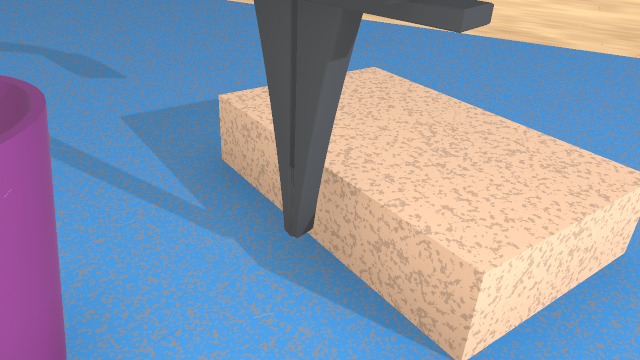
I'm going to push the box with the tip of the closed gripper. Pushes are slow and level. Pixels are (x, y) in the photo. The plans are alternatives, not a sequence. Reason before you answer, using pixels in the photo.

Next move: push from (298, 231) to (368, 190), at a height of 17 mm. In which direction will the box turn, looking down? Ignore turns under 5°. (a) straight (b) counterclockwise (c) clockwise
Center of mass: (403, 166)
Looking along the push, its line passes 2 mm left of the center of mass.
That leaves almost no lever to turn it.
Answer: a

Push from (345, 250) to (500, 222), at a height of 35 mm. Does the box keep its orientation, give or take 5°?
Center of mass: (403, 166)
Looking along the push, its line passes 77 mm right of the center of mass.
Pushing on the right turns it counterclockwise.
Answer: No

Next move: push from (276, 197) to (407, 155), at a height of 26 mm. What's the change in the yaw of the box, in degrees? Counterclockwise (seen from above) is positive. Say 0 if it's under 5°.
Center of mass: (403, 166)
Looking along the push, its line passes 1 mm left of the center of mass.
That leaves almost no lever to turn it.
Answer: 0

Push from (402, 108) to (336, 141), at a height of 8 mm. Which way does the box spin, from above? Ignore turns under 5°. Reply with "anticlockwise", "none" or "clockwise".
Center of mass: (403, 166)
Looking along the push, its line passes 62 mm right of the center of mass.
Pushing on the right turns it counterclockwise.
Answer: anticlockwise

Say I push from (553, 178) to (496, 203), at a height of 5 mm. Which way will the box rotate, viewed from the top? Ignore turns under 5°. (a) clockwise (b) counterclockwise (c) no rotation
Center of mass: (403, 166)
Looking along the push, its line passes 36 mm left of the center of mass.
Pushing on the left turns it clockwise.
Answer: a
